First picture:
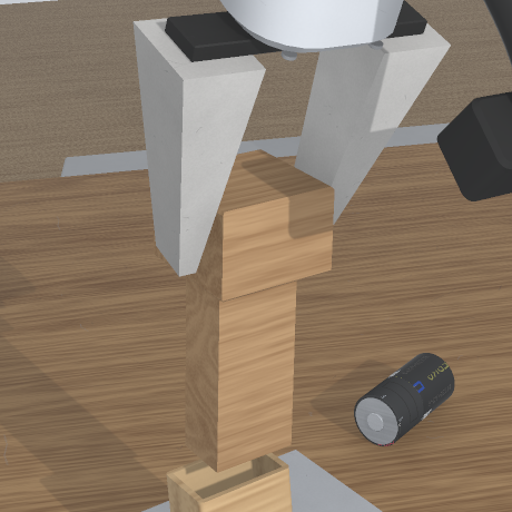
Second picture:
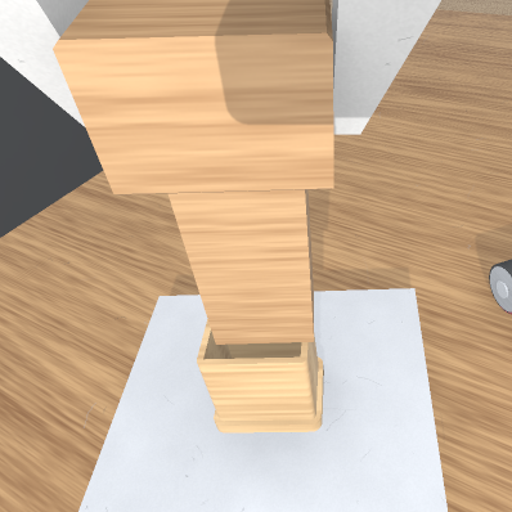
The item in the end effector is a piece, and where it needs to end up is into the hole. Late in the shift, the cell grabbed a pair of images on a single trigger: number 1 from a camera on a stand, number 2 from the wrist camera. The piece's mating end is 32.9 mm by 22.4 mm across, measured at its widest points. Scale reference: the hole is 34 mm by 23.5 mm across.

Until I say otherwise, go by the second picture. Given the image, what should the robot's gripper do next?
Tilt the piece's top 6° further from the camera, pivoting on its tip. Roll it 3° clockwise, as seen from its top. Shift the piece 5.0 mm to the left and 1.8 mm further from the camera. Then guide it straight in.
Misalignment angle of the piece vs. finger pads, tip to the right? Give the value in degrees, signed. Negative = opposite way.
2
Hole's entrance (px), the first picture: (227, 470)
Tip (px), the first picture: (238, 445)
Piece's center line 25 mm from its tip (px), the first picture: (239, 386)
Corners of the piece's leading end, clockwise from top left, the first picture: (185, 445), (258, 419), (291, 445), (217, 473)
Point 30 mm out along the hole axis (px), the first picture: (221, 398)
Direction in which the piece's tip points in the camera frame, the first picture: [-0.06, 0.95, 0.32]
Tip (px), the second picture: (266, 315)
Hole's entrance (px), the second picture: (256, 331)
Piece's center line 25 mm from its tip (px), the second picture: (258, 269)
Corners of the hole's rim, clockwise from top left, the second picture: (216, 308), (304, 306), (300, 357), (203, 359)
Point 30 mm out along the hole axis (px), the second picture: (241, 272)
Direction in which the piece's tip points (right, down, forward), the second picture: [0.02, 0.69, 0.73]
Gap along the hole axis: 8.6 mm
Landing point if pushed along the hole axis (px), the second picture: (270, 331)
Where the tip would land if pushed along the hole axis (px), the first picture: (240, 465)
